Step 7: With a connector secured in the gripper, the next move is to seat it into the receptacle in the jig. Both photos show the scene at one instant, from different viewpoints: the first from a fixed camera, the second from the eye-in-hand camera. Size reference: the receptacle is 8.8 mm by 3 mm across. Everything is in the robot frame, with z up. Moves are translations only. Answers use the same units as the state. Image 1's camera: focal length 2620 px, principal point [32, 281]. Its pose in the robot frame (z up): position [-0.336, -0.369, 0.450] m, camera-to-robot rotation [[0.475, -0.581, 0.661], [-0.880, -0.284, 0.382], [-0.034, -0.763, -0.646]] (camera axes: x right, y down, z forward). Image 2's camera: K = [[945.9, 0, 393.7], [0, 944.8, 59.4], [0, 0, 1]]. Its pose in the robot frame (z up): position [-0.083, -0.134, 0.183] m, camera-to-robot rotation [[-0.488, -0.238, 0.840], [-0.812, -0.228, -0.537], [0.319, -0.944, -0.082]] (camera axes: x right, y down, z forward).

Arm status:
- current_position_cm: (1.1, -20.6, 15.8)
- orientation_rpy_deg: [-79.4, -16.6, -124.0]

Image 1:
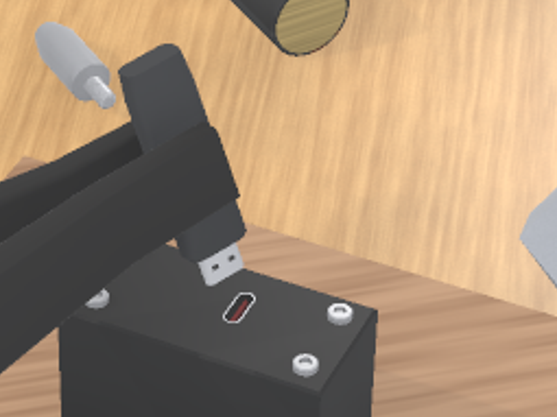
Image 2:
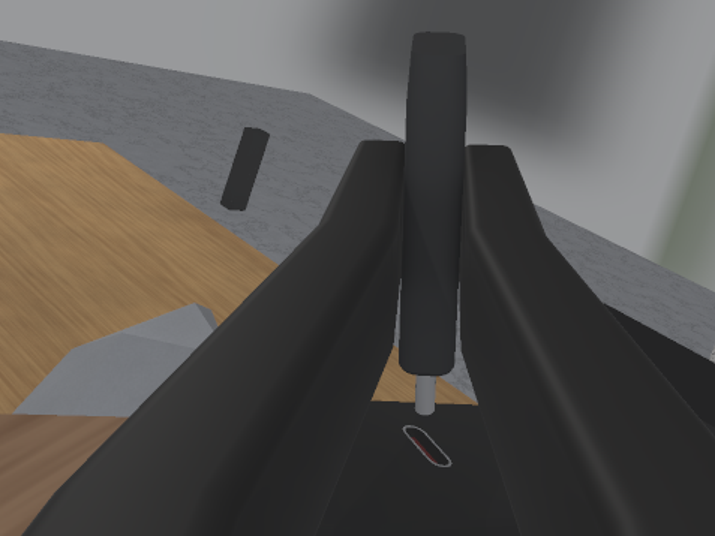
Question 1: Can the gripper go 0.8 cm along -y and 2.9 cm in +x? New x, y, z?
(4.0, -21.4, 15.8)
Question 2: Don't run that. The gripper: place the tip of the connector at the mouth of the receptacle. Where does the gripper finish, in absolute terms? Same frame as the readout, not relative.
(1.1, -20.9, 15.1)
